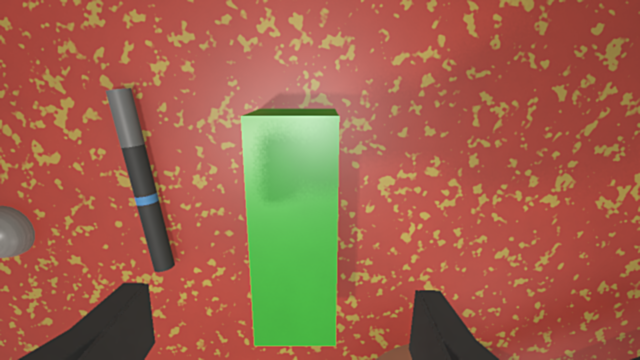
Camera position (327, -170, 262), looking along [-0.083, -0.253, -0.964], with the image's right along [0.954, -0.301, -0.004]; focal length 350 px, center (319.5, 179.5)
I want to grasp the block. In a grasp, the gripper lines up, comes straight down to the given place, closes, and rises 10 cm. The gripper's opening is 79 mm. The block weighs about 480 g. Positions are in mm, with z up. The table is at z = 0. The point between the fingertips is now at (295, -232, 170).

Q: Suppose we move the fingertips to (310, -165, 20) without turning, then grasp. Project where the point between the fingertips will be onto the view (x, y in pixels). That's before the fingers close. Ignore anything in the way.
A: (294, 84)

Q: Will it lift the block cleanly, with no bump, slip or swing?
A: No
